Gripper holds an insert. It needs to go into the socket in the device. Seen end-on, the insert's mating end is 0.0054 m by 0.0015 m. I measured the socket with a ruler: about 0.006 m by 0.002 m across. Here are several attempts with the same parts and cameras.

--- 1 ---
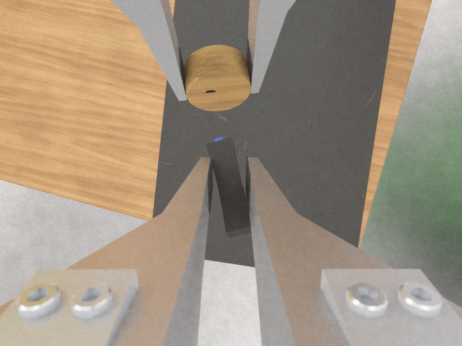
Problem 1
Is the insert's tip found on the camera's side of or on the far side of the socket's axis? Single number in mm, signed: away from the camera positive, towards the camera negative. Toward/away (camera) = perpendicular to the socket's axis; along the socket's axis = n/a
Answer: -0.4
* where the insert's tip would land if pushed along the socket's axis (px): (213, 90)

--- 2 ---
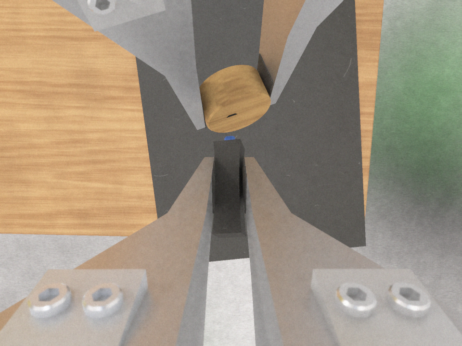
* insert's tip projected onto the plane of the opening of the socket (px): (222, 118)

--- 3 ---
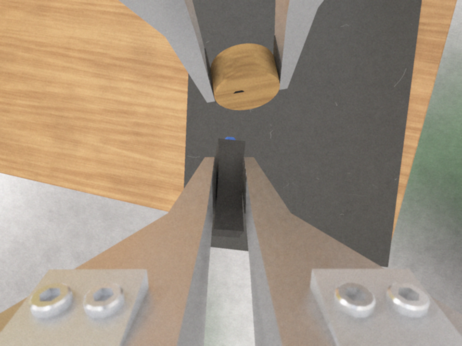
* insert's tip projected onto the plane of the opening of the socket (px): (223, 94)

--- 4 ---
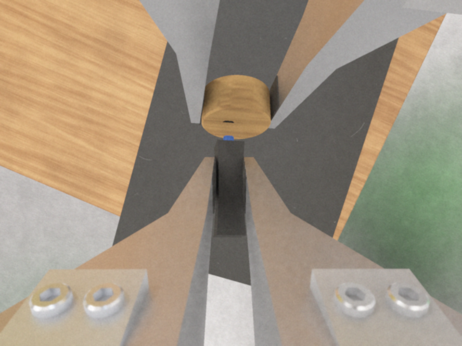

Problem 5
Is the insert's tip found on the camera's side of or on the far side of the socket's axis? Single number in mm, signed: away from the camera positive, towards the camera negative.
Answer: 0.2
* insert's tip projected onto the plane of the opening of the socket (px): (228, 121)

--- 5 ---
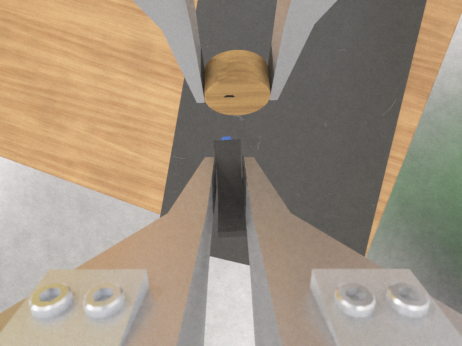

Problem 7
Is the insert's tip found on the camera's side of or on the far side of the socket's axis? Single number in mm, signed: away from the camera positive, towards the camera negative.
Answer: -1.3
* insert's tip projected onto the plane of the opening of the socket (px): (225, 95)

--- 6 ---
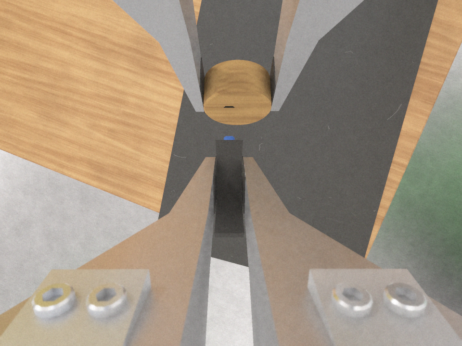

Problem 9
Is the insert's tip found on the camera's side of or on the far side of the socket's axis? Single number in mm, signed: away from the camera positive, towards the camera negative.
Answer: 0.0
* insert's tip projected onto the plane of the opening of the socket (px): (229, 106)

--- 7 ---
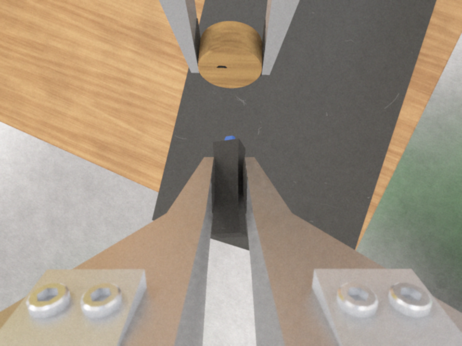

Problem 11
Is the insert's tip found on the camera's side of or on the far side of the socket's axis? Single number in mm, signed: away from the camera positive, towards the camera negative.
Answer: -2.4
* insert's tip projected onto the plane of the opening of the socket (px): (233, 64)
